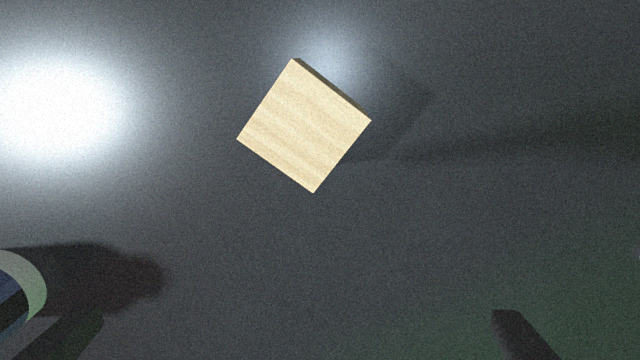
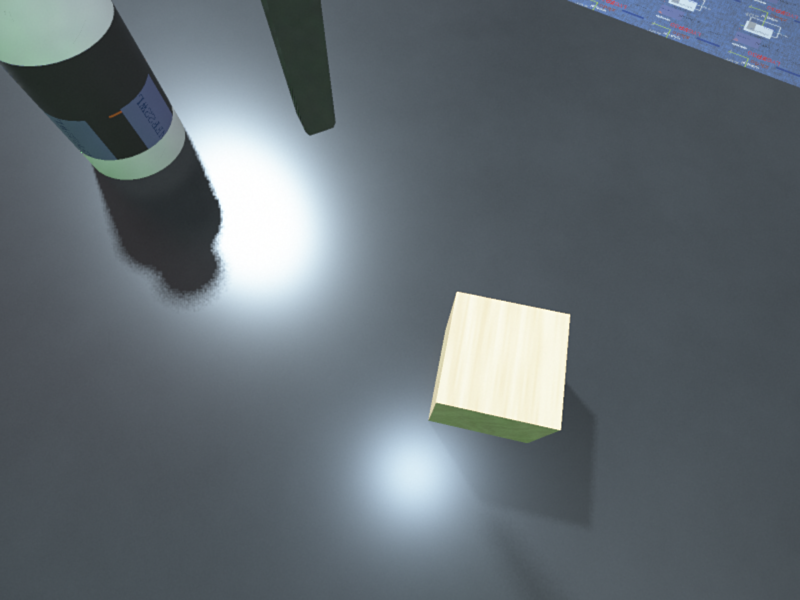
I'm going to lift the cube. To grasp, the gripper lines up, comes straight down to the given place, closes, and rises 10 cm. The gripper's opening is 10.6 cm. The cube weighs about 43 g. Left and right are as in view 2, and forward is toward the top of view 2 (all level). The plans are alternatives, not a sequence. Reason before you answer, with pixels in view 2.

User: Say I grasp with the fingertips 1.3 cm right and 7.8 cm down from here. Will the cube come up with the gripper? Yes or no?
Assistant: Open fingertips: [385, 280] and [528, 569]
Their height above the table: 3.8 cm
Way in: clear.
The fingers overlap it by 0.4 cm from their tips.
They only catch its edge, so the first finger pushes it aside.
Answer: No

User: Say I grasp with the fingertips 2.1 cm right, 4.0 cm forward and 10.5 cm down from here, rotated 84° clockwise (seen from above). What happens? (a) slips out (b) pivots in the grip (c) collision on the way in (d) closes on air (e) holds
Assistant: Open fingertips: [348, 388] and [553, 268]
Their height above the table: 1.1 cm
Way in: clear.
The fingers overlap it by 3.1 cm from their tips.
They meet a corner or a slope.
That's too steep for friction to hold.
Answer: a

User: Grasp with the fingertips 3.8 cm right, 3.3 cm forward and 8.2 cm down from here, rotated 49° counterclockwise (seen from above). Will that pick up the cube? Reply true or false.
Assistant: Open fingertips: [377, 285] and [653, 359]
Their height above the table: 3.4 cm
Way in: clear.
The fingers overlap it by 0.8 cm from their tips.
Width at the pads: 4.1 cm
Once gripped, the pads press on it head-on.
Weight: about 43 g
Center of mass: [494, 371], 1.8 cm horizontally from the middle of where it's gripped
The pads can hold that.
Answer: true

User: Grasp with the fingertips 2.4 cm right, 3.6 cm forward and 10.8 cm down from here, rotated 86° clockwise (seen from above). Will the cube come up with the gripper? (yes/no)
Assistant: Open fingertips: [355, 393] and [564, 282]
Their height above the table: 0.8 cm
Way in: clear.
The fingers overlap it by 3.3 cm from their tips.
They meet a corner or a slope.
That's too steep for friction to hold.
Answer: no

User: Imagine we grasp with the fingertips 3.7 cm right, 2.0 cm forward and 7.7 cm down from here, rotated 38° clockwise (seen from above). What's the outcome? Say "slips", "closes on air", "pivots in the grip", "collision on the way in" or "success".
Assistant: Open fingertips: [492, 509] and [530, 226]
Their height above the table: 3.9 cm
Way in: clear.
The fingers overlap it by 0.3 cm from their tips.
Width at the pads: 4.1 cm
Once gripped, the pads press on it head-on.
Weight: about 43 g
Center of mass: [494, 371], 0.3 cm horizontally from the middle of where it's gripped
The pads can hold that.
Answer: success

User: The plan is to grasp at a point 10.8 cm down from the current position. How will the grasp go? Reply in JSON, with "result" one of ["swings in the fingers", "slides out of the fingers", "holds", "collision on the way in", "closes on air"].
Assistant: Open fingertips: [358, 310] and [472, 558]
Their height above the table: 0.8 cm
Way in: clear.
Between the pads: nothing. They close 0.4 cm to the side of it.
Answer: {"result": "closes on air"}

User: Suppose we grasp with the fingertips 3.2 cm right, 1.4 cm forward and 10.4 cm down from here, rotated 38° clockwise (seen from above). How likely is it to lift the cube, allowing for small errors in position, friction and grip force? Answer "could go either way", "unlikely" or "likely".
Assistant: Open fingertips: [467, 526] and [506, 270]
Their height above the table: 1.2 cm
Way in: clear.
The fingers overlap it by 2.9 cm from their tips.
Width at the pads: 4.1 cm
Once gripped, the pads press on it head-on.
Weight: about 43 g
Center of mass: [494, 371], 0.0 cm horizontally from the middle of where it's gripped
The pads can hold that.
Answer: likely
